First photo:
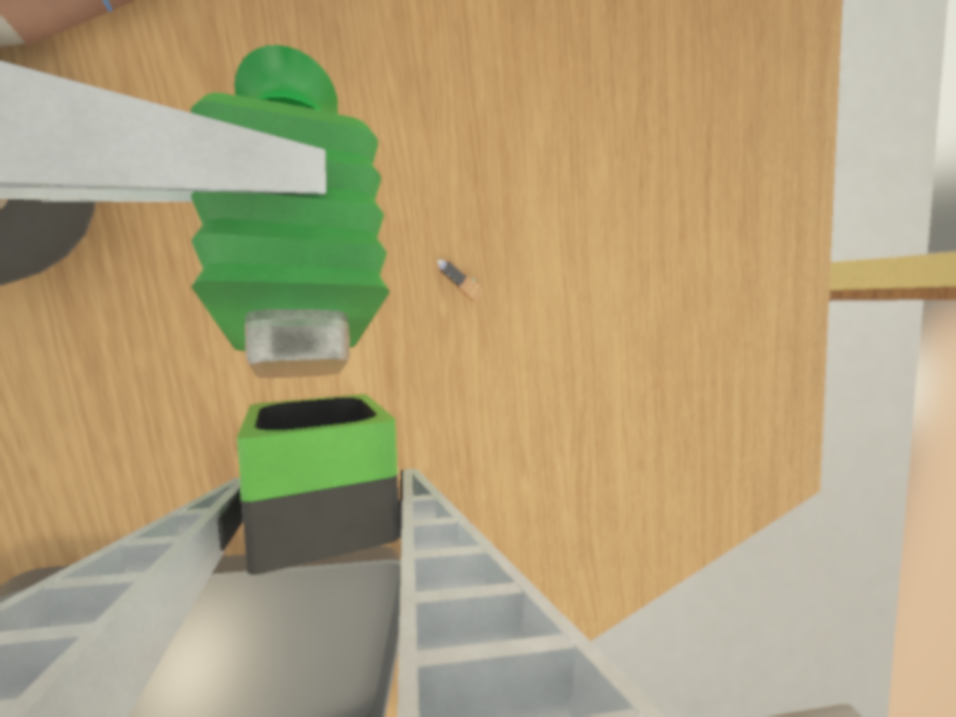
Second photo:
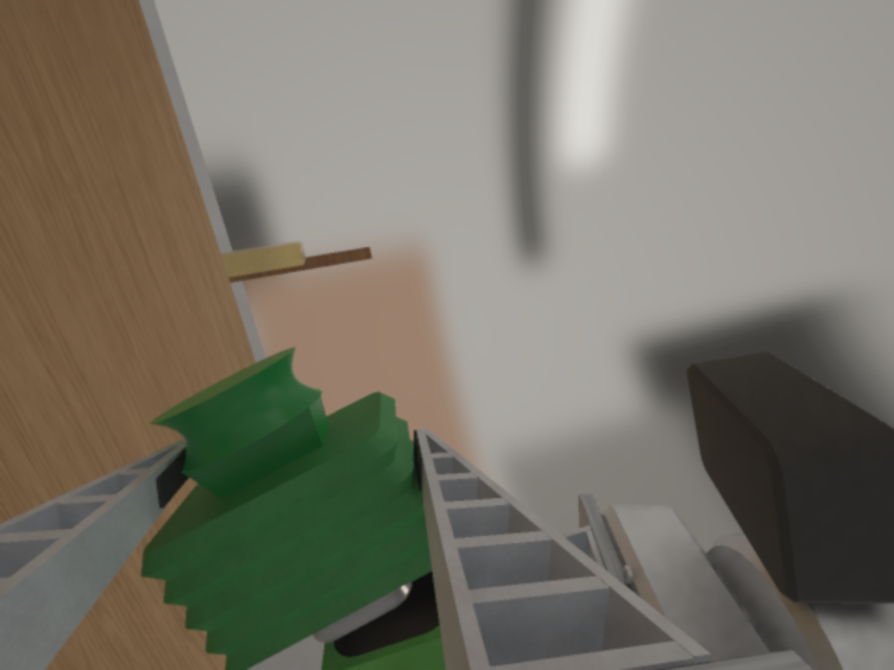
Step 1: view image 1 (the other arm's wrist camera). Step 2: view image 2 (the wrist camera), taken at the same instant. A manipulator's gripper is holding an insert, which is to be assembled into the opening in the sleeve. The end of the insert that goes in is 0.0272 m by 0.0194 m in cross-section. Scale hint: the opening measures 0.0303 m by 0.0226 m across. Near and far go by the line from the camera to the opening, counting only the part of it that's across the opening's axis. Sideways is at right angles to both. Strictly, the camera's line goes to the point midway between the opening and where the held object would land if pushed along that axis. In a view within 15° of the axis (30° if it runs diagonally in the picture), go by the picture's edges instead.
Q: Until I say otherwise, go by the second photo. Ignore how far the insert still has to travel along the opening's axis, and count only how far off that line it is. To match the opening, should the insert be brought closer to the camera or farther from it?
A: Farther
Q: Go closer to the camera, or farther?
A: Farther.
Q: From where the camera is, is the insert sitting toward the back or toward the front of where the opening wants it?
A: front
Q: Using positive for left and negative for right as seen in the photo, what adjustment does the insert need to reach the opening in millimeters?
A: -5.0 mm
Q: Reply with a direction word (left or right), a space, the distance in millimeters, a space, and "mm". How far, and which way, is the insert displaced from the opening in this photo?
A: left 5.0 mm
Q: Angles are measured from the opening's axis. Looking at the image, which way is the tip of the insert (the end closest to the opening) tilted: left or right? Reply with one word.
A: right
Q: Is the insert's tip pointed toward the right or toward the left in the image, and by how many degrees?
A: Toward the right, 14°
